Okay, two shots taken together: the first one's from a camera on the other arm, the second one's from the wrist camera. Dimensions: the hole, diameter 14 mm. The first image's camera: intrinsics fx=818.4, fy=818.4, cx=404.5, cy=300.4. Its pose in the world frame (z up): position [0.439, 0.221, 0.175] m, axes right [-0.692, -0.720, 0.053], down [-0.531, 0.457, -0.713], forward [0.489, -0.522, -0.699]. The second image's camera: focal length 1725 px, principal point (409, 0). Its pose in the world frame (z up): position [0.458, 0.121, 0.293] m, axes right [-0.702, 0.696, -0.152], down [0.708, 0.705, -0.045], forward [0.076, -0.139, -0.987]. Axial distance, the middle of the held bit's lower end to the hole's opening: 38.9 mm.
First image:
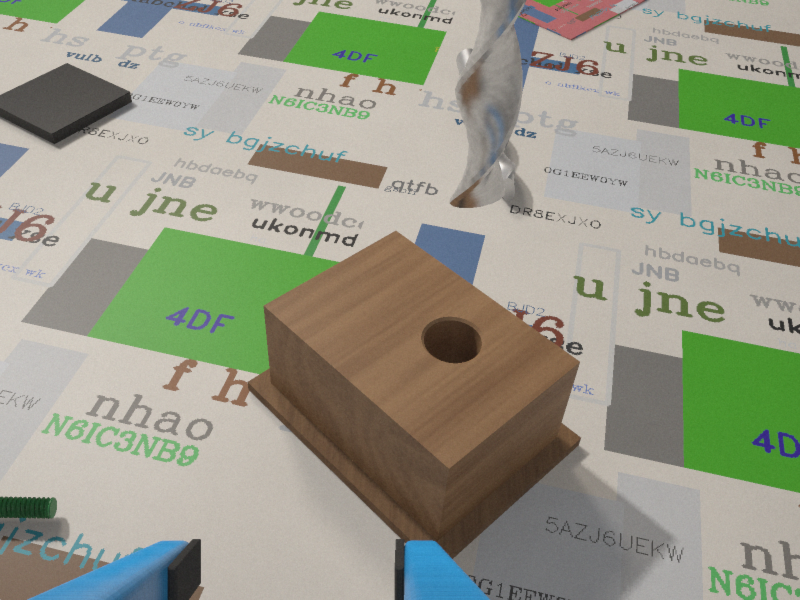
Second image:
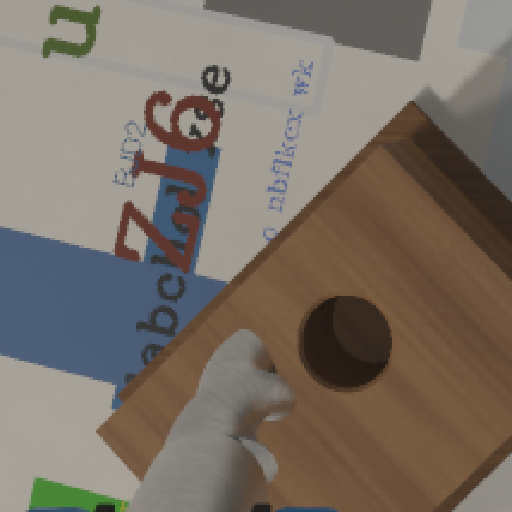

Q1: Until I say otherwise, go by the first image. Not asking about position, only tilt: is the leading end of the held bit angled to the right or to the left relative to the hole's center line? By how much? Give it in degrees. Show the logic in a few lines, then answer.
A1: Leading end at (477, 197)
30 mm back along its center line: (489, 80)
If it were straight, that would be at (495, 66)
The difference has a component of 4.1 px to the left
At about 5.5 px/mm, that's 4.1 / 5.5 = 0.7 mm
Its back end leans asin(0.7 / 30) = 1° that way, so its leading end points to the right
=> 1° right

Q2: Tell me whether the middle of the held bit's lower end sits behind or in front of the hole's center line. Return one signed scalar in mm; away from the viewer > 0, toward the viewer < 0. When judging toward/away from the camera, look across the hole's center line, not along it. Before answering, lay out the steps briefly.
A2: The first image: leading end at (477, 197), hole at (453, 339)
The second image: leading end at (255, 374), hole at (346, 342)
Let g be the gap along the axis, d the offset away from the first image's camera, and s the offset to the right in the first image
s ≈ 0.9 mm
In the first image it looks 30.2 mm out along the axis: 0.69 g + 0.73 d = 30.2
In the second image it looks -4.1 mm across the axis (down is positive): -0.72 d - 0.69 s = -4.1
Solving: g = 38.7 mm, d = 4.8 mm
=> +4.8

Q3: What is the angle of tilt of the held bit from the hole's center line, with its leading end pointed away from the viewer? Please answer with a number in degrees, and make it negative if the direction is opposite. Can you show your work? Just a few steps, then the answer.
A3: If it were straight, the held bit would be seen about 53° from end-on
It's seen about 44° from end-on
Its back end leans 53 - 44 = 9° toward the viewer, so its leading end points away from the viewer
=> +9
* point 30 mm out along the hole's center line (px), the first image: (466, 243)
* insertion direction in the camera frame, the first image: [-0.05, 0.71, 0.70]
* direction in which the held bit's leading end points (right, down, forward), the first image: [-0.01, 0.60, 0.80]
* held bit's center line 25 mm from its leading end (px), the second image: (235, 421)
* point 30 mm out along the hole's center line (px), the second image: (304, 375)
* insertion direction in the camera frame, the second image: [0.15, 0.04, 0.99]
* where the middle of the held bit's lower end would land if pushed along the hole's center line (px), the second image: (316, 331)
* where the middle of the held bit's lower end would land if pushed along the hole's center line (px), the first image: (458, 325)
